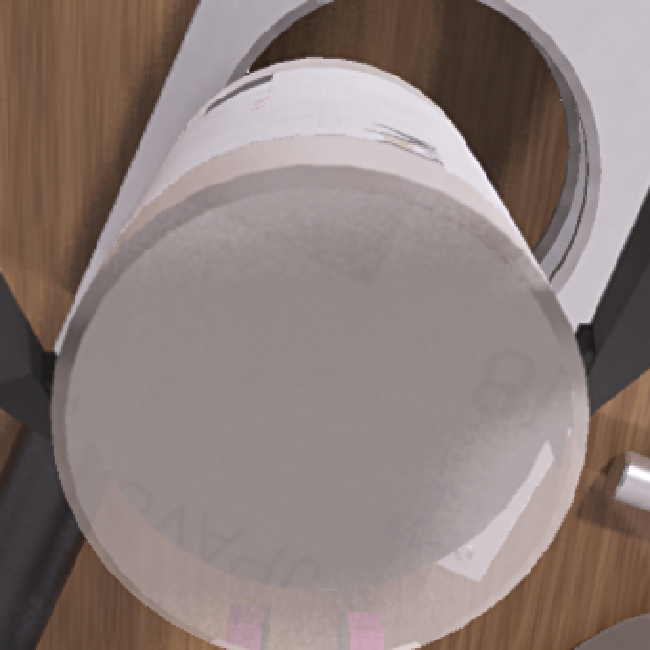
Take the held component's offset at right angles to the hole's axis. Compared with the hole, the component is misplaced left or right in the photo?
Left
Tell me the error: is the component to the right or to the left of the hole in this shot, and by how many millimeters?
To the left, 14.8 millimeters
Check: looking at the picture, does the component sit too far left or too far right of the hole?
Too far left
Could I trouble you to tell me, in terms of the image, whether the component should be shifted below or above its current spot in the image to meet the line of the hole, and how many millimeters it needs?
Above, 7.5 mm
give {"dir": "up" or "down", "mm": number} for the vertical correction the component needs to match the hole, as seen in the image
{"dir": "up", "mm": 7.5}
